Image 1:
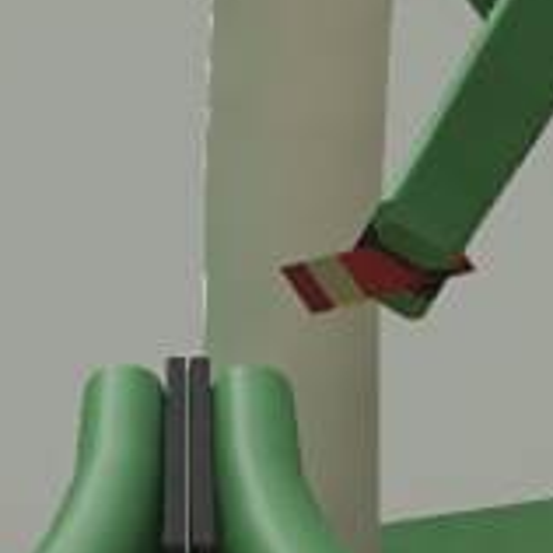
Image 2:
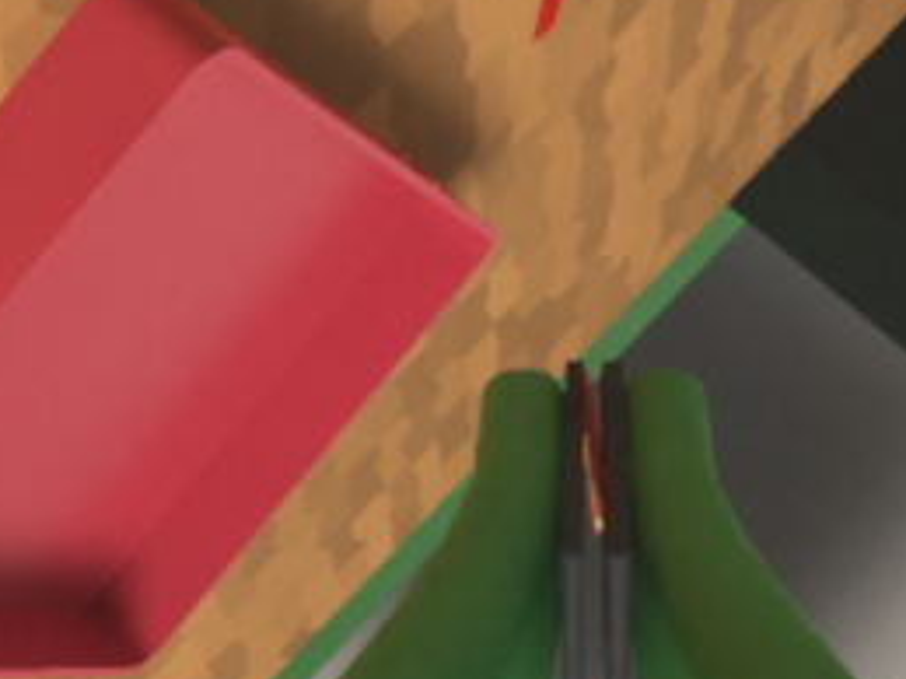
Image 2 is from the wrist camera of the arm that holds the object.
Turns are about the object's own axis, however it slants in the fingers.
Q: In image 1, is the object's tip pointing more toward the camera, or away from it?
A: Toward
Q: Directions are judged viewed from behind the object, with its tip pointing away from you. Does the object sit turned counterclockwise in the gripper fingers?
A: Yes
